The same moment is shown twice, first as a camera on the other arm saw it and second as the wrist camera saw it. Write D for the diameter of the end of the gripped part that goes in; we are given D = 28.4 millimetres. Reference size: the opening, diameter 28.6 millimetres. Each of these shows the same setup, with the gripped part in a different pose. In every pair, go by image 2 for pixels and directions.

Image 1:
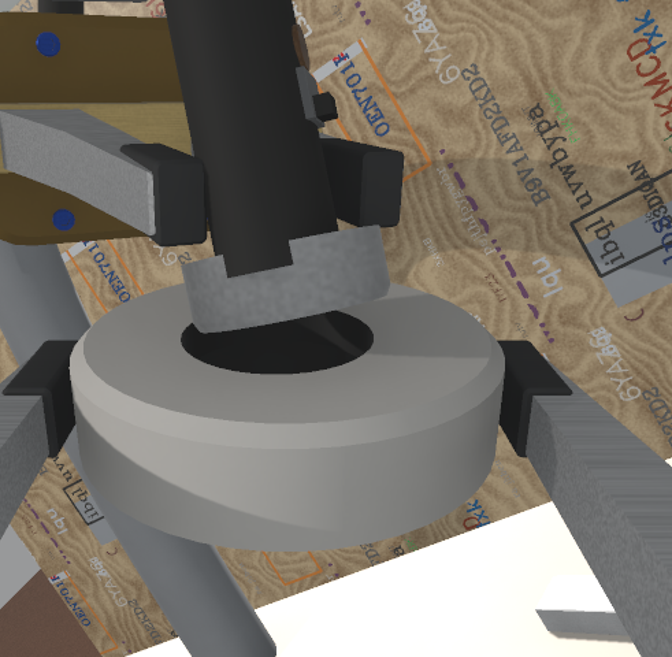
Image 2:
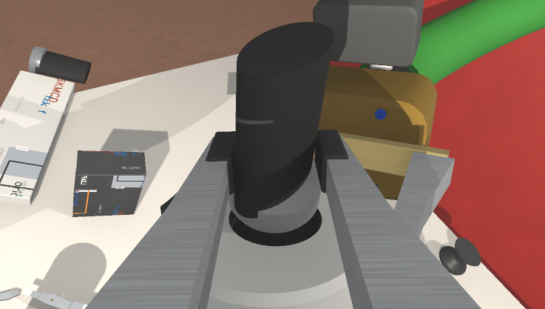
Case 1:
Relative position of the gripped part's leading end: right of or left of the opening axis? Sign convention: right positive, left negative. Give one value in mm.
-0.7
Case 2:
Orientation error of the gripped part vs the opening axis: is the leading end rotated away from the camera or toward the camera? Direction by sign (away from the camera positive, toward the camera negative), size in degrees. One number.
19
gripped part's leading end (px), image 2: (273, 196)
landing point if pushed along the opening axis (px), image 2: (272, 209)
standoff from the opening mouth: 4.7 mm

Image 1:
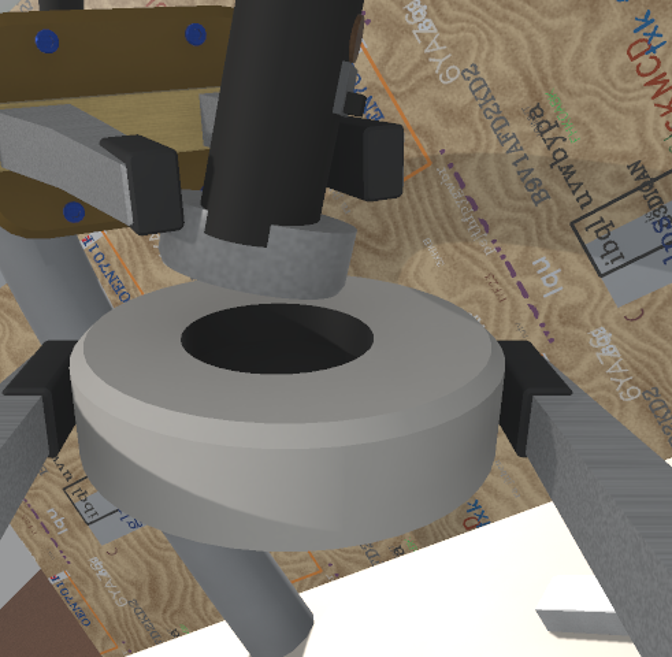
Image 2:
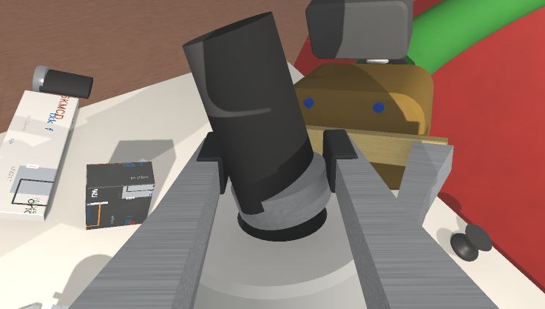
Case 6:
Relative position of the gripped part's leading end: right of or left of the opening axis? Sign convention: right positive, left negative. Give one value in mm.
1.6
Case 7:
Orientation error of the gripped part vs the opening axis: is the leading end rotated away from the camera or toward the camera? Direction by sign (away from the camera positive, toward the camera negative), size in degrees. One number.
0
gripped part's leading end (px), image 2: (286, 201)
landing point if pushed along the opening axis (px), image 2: (287, 224)
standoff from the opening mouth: 8.1 mm

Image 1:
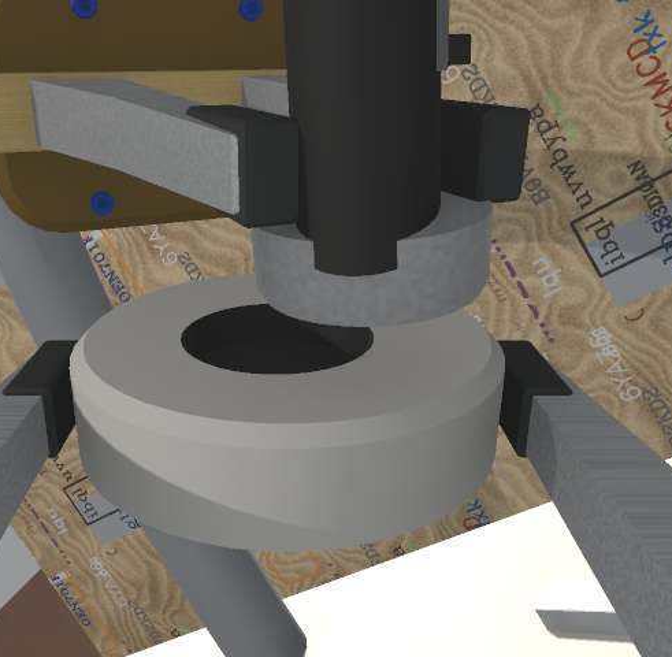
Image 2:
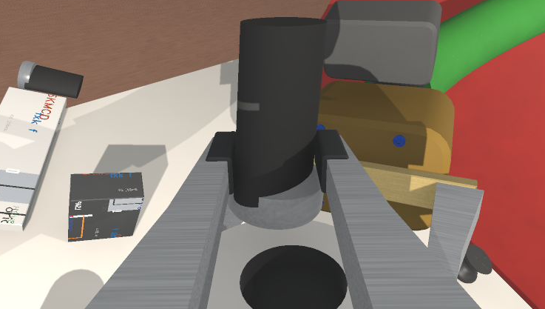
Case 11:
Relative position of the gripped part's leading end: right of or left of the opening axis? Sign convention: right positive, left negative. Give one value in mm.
-5.1
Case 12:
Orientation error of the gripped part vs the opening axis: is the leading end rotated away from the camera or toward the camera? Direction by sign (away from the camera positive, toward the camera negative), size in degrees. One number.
-1
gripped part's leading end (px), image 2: (274, 202)
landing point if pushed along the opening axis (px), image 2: (274, 237)
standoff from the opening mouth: 12.5 mm

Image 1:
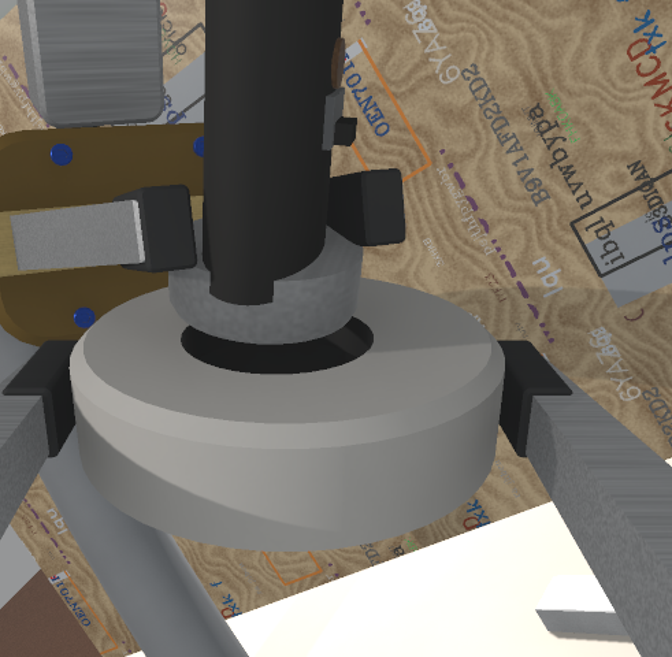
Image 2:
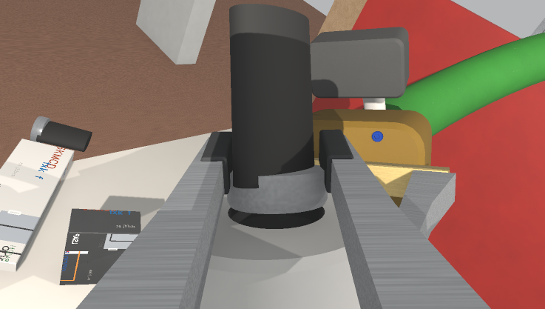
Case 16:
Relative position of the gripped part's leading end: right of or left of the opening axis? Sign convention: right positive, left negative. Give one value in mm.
0.4
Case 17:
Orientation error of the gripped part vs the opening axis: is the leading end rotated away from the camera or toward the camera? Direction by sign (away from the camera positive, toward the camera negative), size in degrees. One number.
-7
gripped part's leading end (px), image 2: (277, 202)
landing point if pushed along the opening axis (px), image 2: (277, 215)
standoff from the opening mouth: 3.8 mm

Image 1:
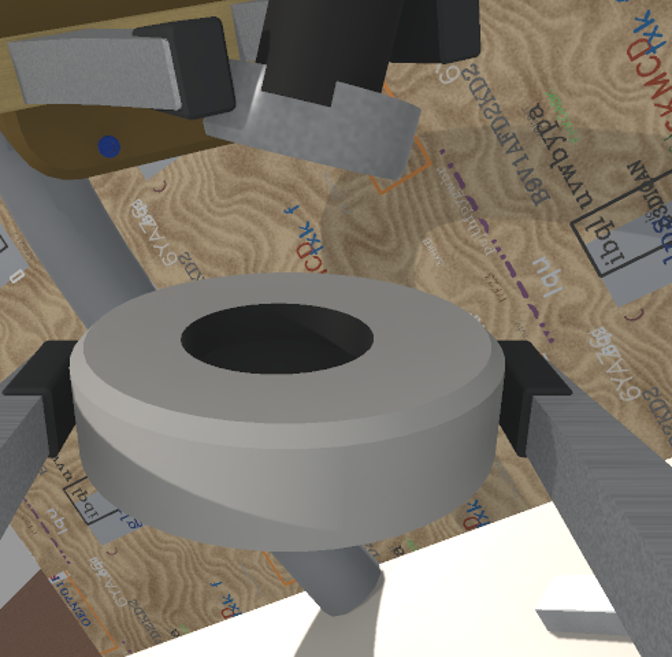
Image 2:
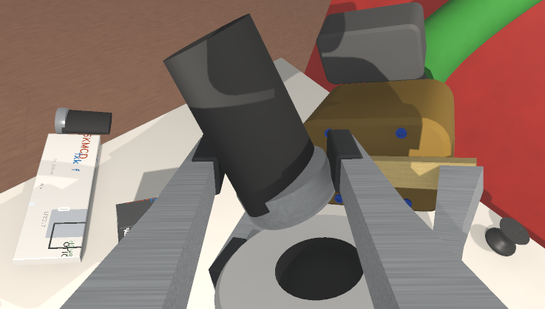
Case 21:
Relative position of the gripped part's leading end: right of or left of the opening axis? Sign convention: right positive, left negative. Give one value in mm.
-3.9
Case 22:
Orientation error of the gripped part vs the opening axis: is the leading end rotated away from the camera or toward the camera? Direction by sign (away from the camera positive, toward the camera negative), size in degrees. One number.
-1
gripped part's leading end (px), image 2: (293, 198)
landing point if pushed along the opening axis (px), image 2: (306, 267)
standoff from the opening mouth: 25.7 mm

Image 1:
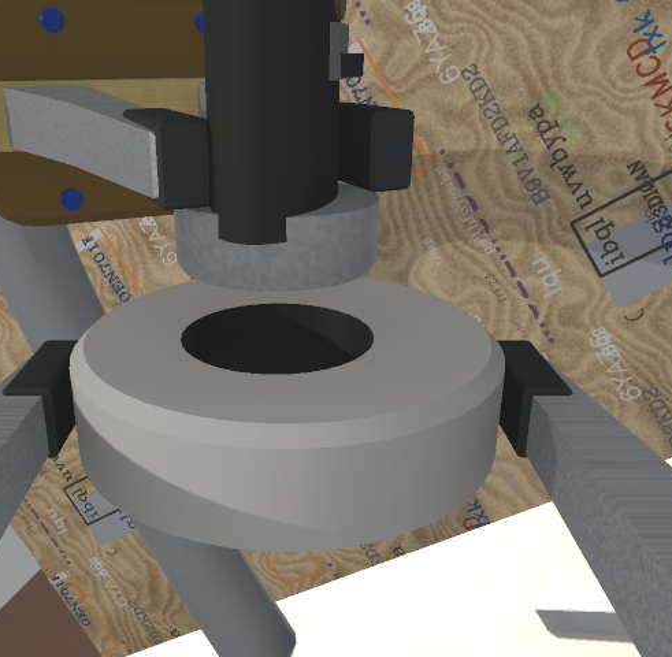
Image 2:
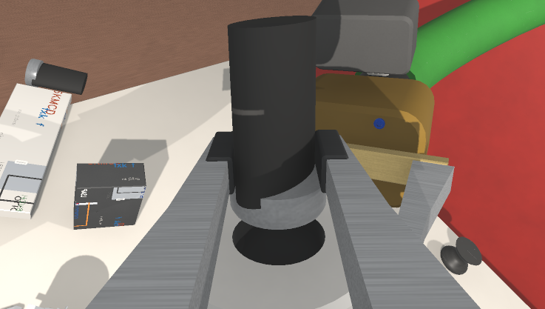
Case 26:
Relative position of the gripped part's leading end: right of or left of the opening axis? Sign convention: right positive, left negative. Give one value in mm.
0.0
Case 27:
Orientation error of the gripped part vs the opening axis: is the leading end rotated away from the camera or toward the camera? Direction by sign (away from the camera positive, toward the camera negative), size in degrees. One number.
0
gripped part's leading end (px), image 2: (278, 202)
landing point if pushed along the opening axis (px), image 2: (278, 233)
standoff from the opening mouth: 11.1 mm
